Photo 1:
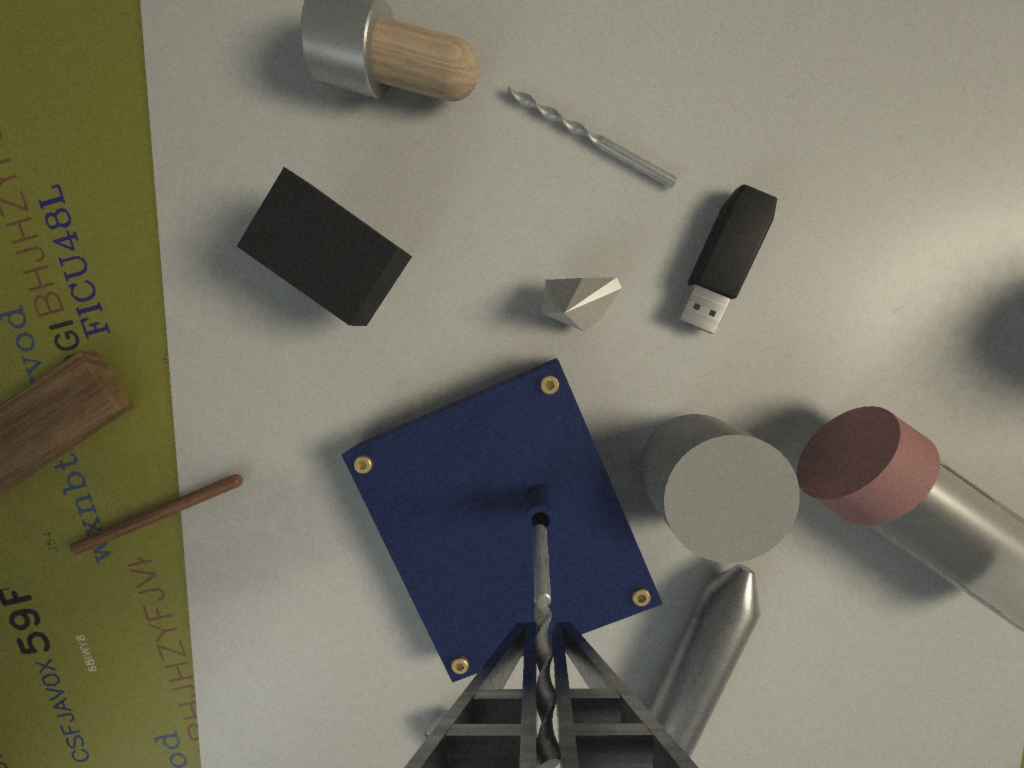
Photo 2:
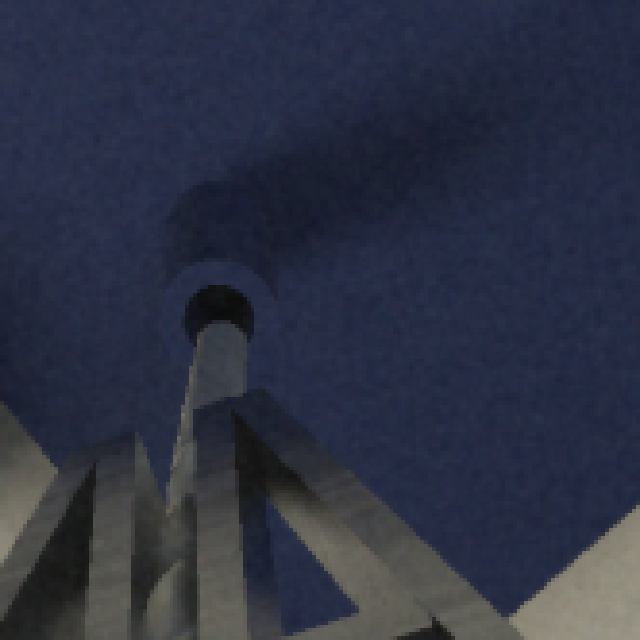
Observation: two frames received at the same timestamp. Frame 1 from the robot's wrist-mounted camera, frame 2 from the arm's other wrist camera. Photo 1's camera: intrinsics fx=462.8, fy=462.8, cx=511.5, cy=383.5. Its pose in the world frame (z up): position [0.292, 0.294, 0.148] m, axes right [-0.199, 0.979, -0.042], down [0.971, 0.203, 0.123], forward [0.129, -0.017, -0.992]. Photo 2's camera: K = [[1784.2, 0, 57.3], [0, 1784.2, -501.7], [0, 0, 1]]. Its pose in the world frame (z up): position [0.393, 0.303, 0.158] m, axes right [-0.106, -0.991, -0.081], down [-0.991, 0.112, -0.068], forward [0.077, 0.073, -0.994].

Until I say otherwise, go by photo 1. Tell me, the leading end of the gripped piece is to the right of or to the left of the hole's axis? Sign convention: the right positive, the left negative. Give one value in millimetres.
-0.2
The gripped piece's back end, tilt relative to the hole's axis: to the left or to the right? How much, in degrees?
0.0°
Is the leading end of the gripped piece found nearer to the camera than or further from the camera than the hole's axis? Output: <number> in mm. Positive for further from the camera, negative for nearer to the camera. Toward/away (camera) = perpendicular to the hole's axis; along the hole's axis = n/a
0.1
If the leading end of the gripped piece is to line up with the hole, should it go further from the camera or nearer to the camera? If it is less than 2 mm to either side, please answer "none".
none
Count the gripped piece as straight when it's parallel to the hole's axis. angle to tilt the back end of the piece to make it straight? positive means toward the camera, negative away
+7.9°
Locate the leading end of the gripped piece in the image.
[539, 529]
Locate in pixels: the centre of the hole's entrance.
[540, 521]
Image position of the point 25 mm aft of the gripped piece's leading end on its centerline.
[542, 595]
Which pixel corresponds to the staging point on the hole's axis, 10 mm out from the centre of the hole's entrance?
[541, 537]
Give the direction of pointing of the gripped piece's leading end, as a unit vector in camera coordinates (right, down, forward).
[0.04, -0.26, 0.97]
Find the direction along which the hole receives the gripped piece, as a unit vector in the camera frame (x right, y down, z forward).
[0.04, -0.12, 0.99]
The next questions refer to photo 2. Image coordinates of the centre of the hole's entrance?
[219, 321]
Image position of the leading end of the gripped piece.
[222, 347]
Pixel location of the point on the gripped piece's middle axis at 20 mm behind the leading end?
[209, 439]
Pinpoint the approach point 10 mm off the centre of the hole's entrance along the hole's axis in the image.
[220, 380]
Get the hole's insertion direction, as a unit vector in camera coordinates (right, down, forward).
[0.08, 0.07, 0.99]
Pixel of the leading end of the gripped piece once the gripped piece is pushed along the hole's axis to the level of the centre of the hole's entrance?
[221, 318]
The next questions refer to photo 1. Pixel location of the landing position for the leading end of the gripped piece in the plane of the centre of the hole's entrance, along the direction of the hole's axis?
[539, 521]
